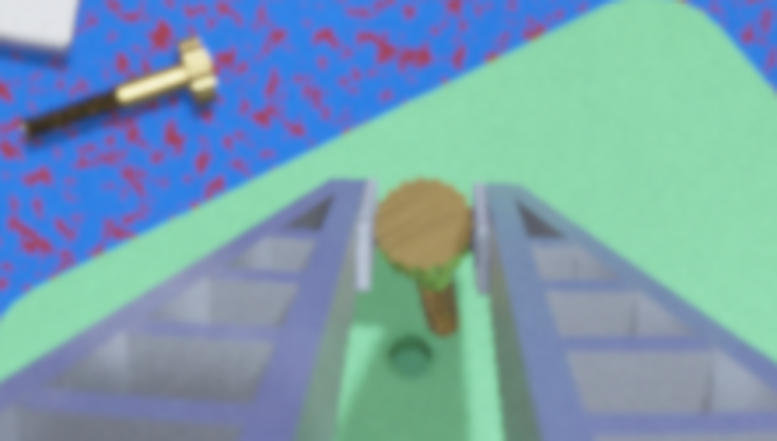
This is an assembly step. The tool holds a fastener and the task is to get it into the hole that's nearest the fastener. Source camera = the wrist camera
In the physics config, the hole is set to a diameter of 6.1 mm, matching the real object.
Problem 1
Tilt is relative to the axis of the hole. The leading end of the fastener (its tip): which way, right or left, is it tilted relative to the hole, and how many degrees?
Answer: Right, 5.7°

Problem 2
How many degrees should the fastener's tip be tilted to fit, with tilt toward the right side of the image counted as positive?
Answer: -5.7°

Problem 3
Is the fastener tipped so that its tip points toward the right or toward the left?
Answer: Its tip points toward the right.

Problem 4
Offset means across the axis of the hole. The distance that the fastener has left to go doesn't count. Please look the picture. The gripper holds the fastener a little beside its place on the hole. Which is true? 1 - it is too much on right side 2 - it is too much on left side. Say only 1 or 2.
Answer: 1

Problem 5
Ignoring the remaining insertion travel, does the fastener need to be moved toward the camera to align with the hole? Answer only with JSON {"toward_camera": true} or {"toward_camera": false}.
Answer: {"toward_camera": true}
